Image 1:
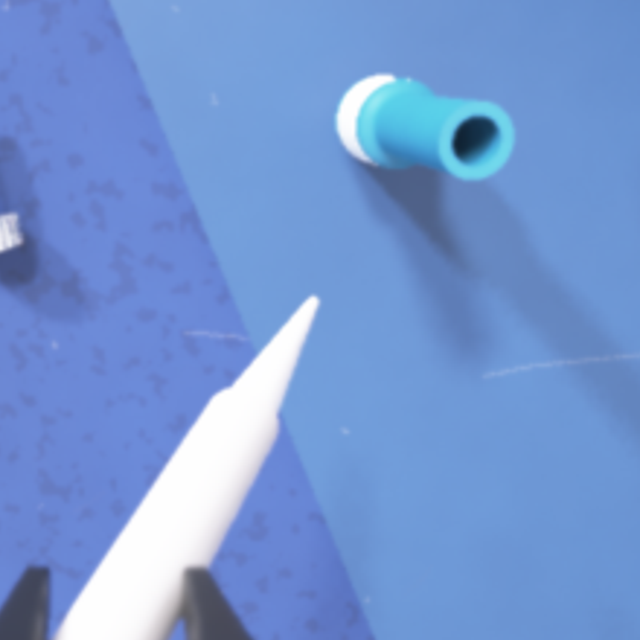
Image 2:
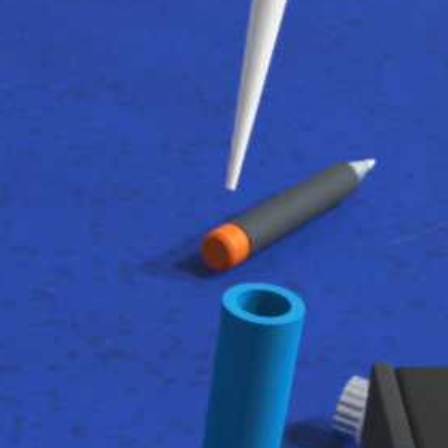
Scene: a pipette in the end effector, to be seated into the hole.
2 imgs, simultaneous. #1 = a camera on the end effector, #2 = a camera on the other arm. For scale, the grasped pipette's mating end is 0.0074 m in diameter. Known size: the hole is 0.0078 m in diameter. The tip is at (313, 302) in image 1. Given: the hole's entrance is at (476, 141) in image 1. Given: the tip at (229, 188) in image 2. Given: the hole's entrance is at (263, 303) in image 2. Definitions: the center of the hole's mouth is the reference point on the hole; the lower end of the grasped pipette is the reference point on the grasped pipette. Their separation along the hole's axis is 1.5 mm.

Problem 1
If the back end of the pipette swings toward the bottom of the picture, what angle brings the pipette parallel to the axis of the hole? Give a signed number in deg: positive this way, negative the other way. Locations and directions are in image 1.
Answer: -8
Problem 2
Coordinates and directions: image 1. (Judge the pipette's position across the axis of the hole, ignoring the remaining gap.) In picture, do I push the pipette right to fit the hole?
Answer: Yes
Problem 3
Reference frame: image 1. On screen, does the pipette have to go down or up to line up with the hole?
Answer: Up
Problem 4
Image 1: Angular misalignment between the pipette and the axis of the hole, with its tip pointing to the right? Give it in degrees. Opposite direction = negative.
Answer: 19
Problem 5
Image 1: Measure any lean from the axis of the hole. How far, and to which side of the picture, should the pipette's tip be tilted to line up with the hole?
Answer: 19° to the left
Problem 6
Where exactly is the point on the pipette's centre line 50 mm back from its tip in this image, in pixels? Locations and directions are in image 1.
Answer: (239, 427)
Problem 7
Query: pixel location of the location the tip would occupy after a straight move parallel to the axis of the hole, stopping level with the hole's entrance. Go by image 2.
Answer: (228, 197)
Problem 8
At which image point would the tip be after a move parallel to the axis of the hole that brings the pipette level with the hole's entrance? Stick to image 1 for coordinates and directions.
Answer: (311, 300)
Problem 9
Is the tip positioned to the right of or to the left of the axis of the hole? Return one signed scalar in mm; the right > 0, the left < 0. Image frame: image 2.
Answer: -7.5
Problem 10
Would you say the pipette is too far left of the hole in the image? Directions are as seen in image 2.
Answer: Yes
